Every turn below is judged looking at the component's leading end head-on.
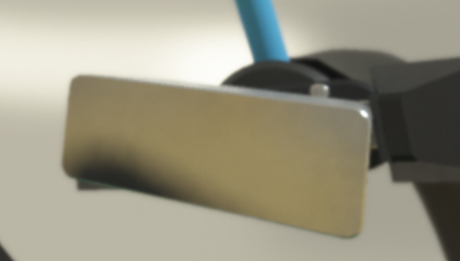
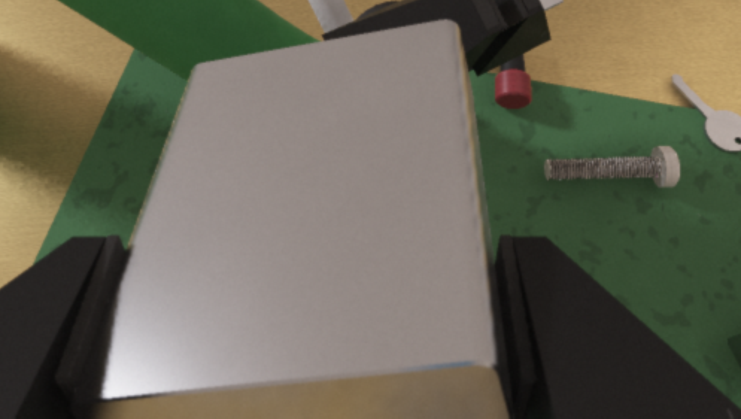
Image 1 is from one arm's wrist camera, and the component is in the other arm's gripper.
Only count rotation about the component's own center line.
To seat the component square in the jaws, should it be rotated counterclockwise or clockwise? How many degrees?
Counterclockwise, 13.3 degrees
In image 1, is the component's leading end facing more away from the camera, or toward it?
Toward
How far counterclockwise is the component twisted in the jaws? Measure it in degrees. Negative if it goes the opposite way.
-13.3
